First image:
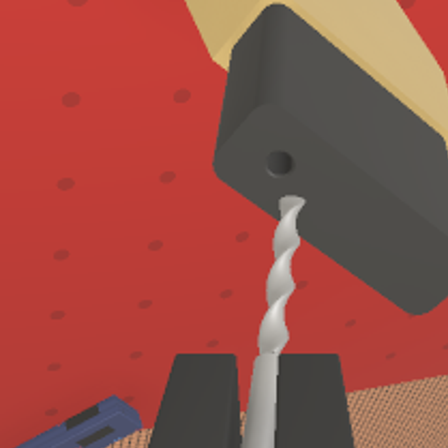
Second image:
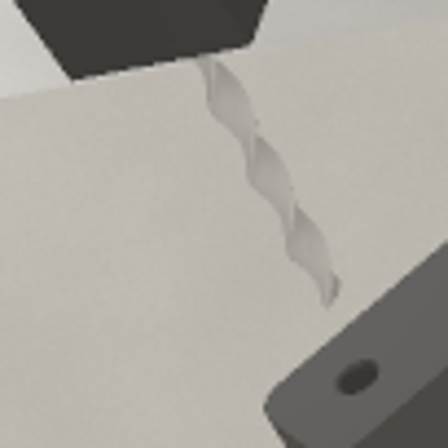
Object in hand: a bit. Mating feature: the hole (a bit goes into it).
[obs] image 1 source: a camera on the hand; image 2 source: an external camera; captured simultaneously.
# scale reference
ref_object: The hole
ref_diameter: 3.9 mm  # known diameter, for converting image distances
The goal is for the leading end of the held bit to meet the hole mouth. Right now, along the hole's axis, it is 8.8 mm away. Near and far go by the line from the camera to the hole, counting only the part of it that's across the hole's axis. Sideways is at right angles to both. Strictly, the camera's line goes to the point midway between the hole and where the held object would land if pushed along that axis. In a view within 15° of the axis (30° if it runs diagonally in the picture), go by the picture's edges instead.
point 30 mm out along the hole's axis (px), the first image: [274, 280]
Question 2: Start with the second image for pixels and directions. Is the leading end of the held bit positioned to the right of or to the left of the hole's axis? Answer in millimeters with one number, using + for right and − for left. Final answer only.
2.0
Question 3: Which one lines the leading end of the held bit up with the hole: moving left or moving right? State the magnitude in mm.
left, 2.0 mm
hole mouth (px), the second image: [357, 377]
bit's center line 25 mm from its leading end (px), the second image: [228, 102]
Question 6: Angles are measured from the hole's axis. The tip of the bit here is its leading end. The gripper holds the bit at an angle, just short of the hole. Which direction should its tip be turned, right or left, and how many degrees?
Right, 2.4 degrees
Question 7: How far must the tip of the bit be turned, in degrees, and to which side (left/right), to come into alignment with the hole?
2.4 degrees, right
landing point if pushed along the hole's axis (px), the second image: [372, 360]
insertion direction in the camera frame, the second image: [0.39, 0.63, 0.68]
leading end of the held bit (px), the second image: [330, 292]
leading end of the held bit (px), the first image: [292, 200]
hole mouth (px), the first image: [279, 164]
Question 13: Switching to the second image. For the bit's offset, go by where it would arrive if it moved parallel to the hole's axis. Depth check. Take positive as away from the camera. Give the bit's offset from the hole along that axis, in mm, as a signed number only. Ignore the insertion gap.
+1.0
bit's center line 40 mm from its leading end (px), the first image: [263, 413]
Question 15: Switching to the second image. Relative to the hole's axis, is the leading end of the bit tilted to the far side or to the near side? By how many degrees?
far side, 6.7°
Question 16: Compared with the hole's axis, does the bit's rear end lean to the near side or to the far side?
near side
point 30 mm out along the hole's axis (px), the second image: [211, 140]
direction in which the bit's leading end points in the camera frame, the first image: [0.07, -0.71, 0.70]
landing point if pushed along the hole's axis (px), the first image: [293, 170]
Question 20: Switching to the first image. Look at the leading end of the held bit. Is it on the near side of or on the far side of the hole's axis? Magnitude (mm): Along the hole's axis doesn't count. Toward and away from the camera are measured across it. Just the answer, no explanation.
far side, 0.9 mm
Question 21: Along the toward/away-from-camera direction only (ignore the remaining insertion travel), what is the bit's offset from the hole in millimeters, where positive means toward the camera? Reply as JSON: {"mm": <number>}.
{"mm": -0.9}
